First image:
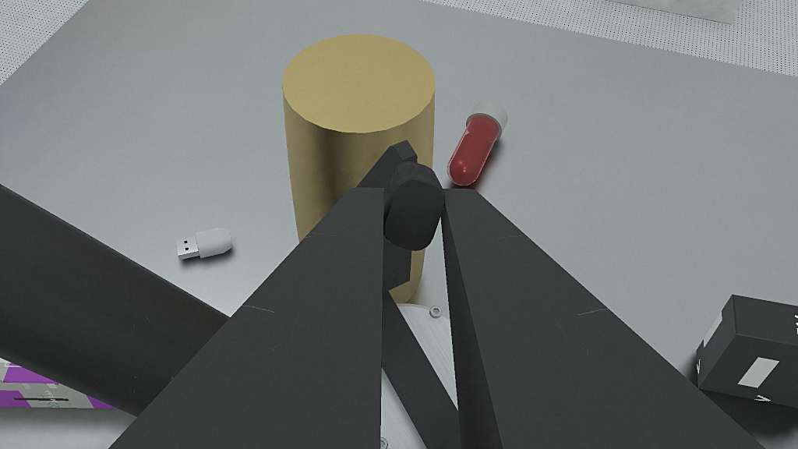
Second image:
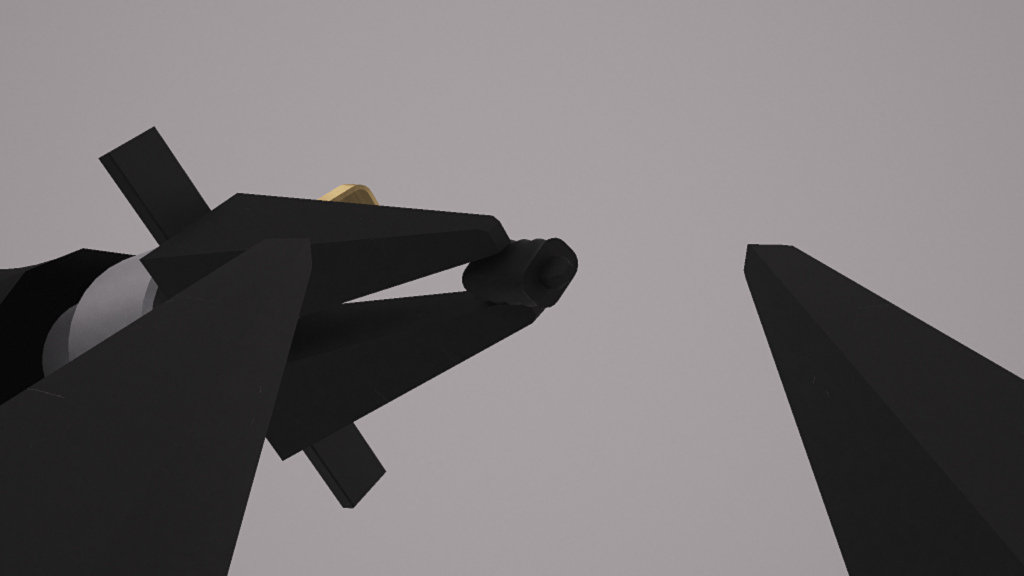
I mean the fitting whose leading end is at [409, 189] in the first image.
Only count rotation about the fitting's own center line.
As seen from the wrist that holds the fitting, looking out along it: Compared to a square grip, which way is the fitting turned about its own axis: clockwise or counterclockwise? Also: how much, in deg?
Clockwise, 17 deg
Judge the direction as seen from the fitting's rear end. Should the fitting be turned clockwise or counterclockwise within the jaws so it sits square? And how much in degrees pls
Counterclockwise, 17 deg
